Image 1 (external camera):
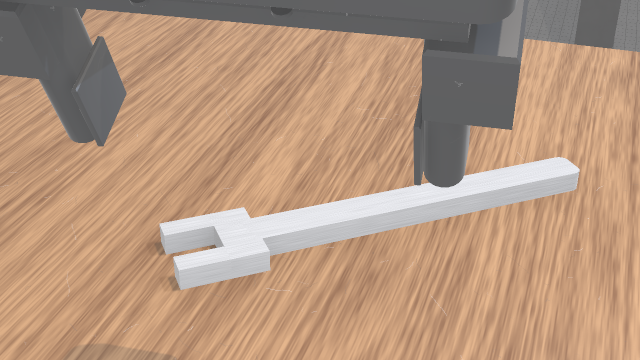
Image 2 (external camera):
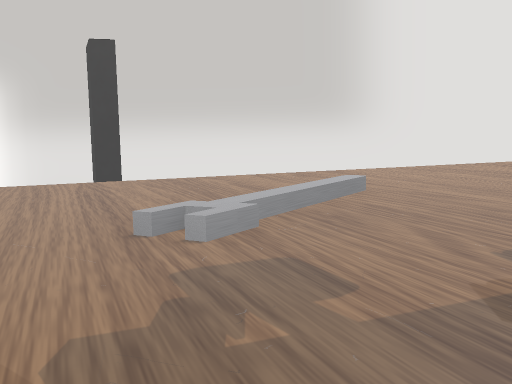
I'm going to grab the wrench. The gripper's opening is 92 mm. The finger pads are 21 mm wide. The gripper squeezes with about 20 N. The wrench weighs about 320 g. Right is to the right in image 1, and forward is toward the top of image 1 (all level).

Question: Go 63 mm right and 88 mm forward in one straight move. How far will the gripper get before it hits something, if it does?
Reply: All the way
